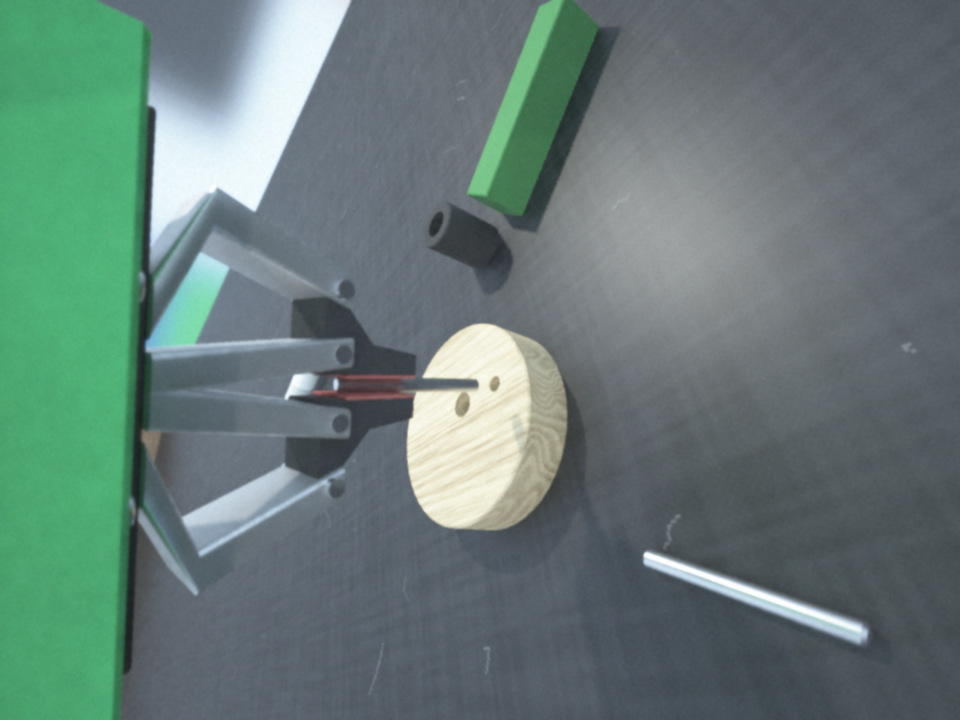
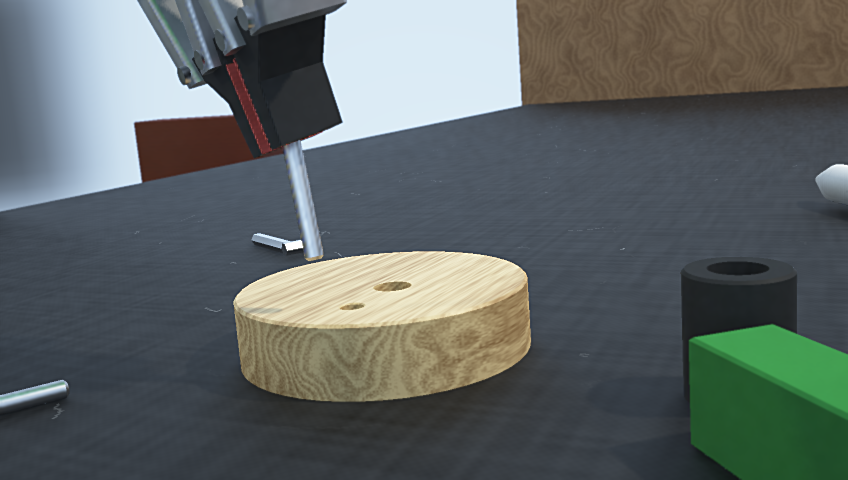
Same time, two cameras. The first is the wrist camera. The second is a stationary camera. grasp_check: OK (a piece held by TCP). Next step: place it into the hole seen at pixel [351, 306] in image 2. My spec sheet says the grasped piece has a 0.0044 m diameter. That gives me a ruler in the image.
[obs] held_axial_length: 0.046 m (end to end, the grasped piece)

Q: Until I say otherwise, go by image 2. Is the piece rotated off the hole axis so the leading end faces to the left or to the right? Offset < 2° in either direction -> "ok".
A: right
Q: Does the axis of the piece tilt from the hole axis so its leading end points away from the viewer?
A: no
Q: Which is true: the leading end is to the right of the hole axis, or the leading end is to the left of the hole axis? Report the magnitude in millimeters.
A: 7.4 mm left
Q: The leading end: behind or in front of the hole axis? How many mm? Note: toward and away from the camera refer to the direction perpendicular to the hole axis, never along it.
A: 0.6 mm in front
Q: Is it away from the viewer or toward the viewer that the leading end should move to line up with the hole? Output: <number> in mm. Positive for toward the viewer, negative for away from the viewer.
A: -0.6
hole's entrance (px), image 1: (494, 383)
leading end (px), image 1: (476, 385)
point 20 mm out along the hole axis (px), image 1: (446, 370)
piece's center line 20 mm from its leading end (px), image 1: (421, 384)
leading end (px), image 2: (315, 259)
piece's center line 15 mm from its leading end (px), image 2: (301, 195)
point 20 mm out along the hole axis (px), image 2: (344, 221)
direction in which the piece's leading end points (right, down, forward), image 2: [0.20, 0.98, 0.01]
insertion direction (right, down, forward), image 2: [0.07, 0.98, 0.18]
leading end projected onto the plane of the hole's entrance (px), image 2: (320, 310)
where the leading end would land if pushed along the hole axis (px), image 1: (505, 392)
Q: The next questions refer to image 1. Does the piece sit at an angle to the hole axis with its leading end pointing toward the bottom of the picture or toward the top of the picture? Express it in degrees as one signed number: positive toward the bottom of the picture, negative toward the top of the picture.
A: -12
